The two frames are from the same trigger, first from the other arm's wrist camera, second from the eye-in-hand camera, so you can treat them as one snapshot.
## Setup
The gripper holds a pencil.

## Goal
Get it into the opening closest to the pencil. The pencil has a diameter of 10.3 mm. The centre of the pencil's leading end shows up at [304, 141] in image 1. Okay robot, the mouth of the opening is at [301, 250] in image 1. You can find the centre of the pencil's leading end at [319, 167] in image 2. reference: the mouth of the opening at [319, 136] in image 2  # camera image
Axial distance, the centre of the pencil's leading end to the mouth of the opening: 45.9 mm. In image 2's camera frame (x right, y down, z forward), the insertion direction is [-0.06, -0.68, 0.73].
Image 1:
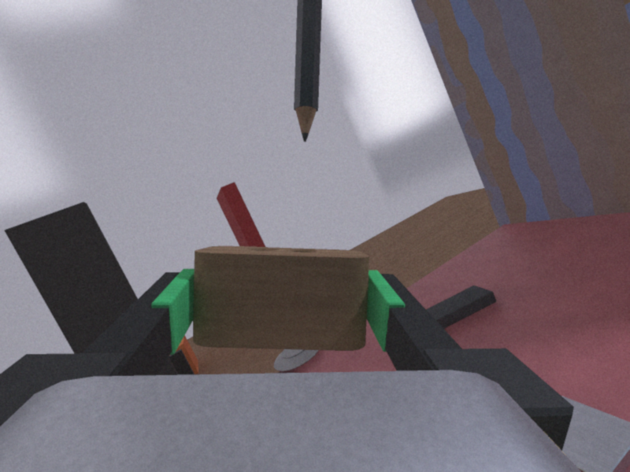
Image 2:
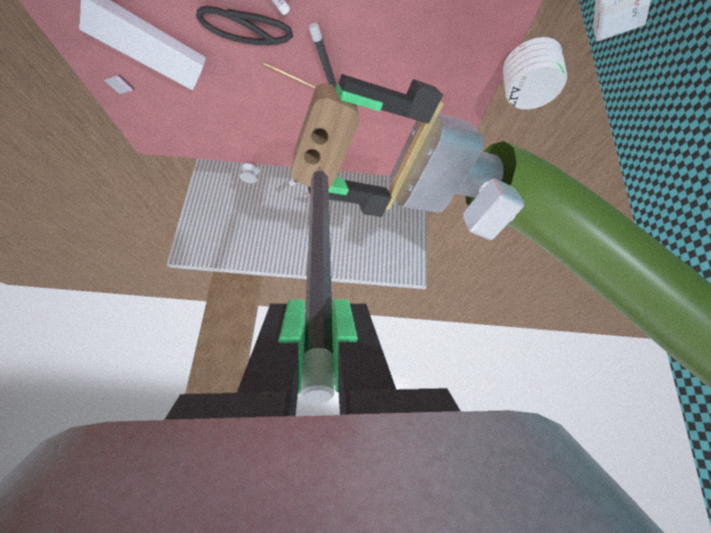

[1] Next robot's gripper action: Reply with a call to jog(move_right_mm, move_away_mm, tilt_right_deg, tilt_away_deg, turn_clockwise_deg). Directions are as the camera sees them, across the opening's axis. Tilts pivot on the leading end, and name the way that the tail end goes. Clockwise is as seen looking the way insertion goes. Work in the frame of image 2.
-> jog(0.0, 0.0, 0, 0, 0)
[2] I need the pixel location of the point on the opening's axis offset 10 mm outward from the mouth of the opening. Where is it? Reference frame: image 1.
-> [302, 226]
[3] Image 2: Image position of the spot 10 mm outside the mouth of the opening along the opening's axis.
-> [319, 142]
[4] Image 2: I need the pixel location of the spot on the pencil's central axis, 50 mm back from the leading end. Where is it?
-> [319, 214]
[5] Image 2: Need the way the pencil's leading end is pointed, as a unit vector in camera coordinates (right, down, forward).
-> [-0.06, -0.68, 0.73]
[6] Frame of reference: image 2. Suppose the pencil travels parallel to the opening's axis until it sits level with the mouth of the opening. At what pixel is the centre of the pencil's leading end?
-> [319, 136]
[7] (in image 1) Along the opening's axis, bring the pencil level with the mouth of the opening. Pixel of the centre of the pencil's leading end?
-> [301, 250]
